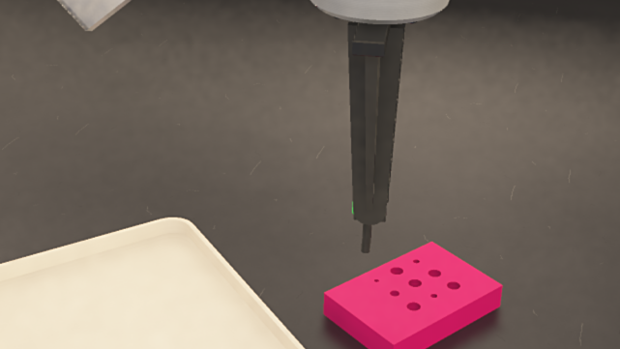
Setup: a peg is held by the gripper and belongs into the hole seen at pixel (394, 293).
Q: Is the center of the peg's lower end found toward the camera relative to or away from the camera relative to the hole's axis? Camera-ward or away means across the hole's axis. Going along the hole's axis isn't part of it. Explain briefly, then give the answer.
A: Tip at (365, 250), hole at (394, 293)
Gap along the axis ≈ 27.4 mm
Pushed straight in, it lands at (364, 297)
Its miss has a component of 5.5 px toward the camera
Scale that way ≈ 1.22 px/mm
Offset = 5.5 / 1.22 = 4.5 mm
So: Toward
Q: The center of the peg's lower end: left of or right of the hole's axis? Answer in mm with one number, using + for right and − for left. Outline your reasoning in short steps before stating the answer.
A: Tip at (365, 250), hole at (394, 293)
Gap along the axis ≈ 27.4 mm
Pushed straight in, it lands at (364, 297)
Its miss has a component of 30.6 px left
Scale that way ≈ 2.04 px/mm
Offset = 30.6 / 2.04 = 15.0 mm
So: -15.0
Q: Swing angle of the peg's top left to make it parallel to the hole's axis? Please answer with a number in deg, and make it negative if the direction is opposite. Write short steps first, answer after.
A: Tip at (365, 250)
10 mm back along its center line: (366, 233)
If it were straight, that would be at (366, 233)
The difference has a component of 0.8 px right
At about 2.12 px/mm, that's 0.8 / 2.12 = 0.4 mm
Its top leans asin(0.4 / 10) = 2° that way, so its tip points left
So: +2
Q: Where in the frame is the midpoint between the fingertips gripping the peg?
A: (371, 210)
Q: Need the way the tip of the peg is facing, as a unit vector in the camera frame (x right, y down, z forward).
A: [-0.08, 0.87, 0.48]
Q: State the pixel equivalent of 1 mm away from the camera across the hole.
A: 1.2
